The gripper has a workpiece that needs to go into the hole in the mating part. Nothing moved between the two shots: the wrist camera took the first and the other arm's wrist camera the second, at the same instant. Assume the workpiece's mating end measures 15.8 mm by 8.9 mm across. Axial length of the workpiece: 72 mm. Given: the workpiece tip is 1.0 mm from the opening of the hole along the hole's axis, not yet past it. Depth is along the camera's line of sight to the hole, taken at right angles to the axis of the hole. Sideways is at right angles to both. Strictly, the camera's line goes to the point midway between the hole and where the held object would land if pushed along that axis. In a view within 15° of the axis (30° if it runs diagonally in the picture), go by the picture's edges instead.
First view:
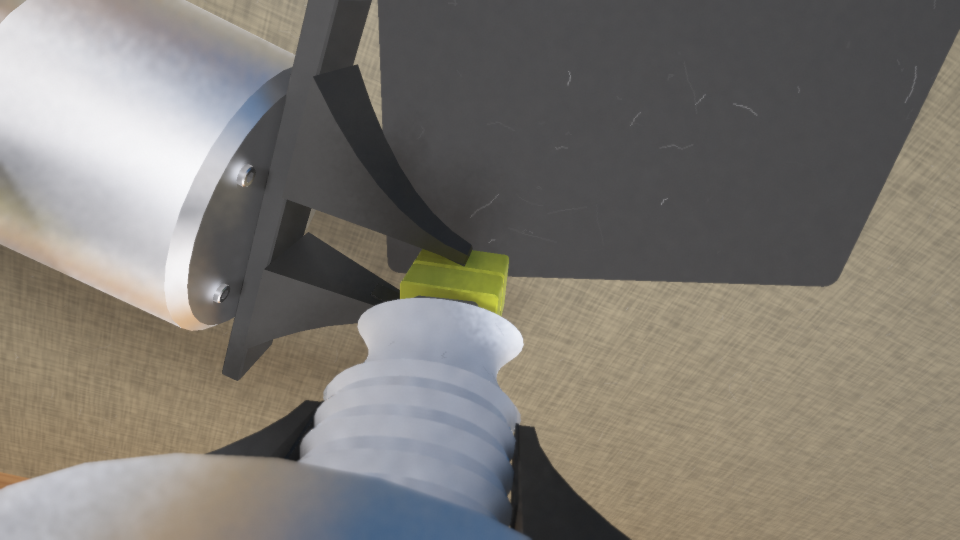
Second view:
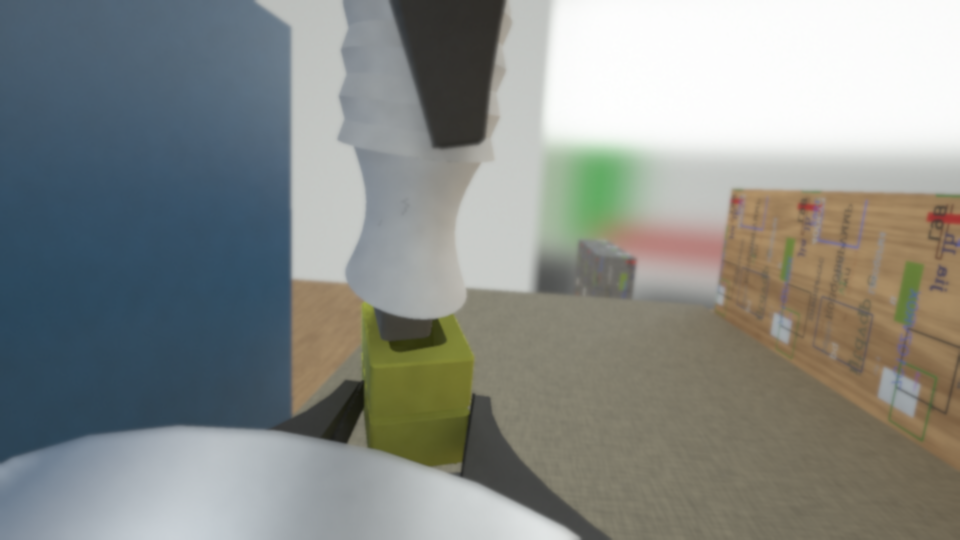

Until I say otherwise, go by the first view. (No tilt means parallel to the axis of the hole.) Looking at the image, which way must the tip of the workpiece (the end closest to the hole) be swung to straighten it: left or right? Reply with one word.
right

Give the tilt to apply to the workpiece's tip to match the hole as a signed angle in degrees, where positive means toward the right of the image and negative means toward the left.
+5.4°

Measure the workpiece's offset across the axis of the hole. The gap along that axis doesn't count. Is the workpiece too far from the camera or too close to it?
Too close to the camera, by 2.3 mm.

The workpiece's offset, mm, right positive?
-0.9 mm

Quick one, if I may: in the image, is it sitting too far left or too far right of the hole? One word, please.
left

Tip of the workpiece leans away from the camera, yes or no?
No

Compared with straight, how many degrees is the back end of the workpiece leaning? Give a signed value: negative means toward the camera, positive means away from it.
+2.1°
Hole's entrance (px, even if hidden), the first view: (446, 318)
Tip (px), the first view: (445, 312)
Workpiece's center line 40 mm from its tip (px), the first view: (411, 446)
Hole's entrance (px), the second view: (413, 326)
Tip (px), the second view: (400, 322)
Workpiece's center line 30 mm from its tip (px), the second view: (414, 155)
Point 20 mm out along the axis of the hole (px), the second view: (418, 222)
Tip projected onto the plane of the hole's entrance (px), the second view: (400, 327)
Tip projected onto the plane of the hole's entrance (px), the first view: (446, 310)
